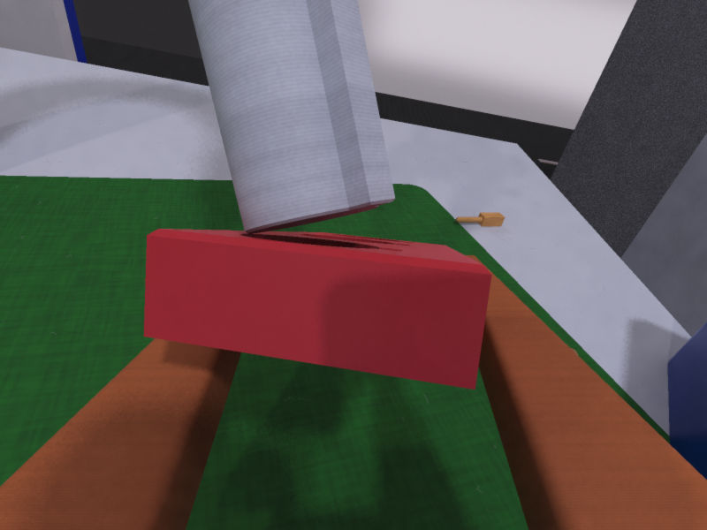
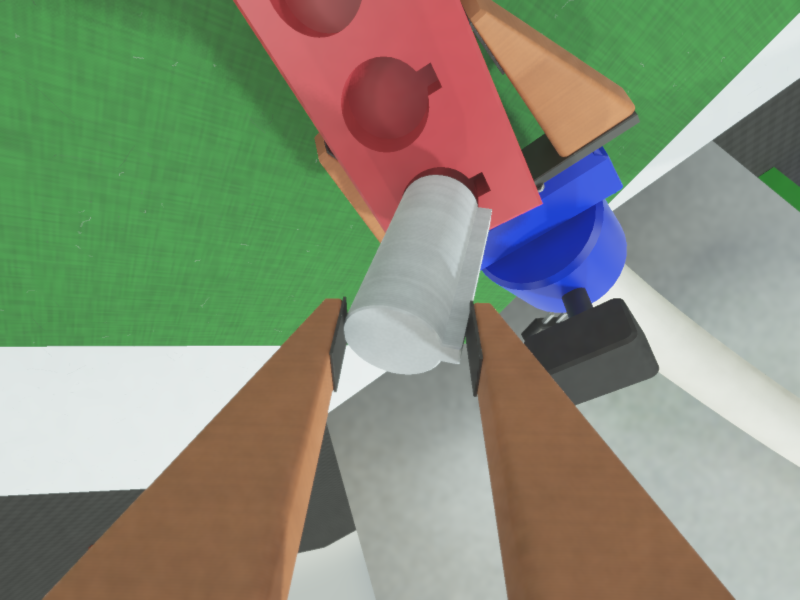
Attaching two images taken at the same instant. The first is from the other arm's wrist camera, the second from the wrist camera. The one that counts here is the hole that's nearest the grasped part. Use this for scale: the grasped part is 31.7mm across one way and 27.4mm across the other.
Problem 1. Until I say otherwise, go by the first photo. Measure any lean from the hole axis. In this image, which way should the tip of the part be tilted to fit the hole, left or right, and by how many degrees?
Left, 17 degrees
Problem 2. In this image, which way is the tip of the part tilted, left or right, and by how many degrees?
Right, 17 degrees
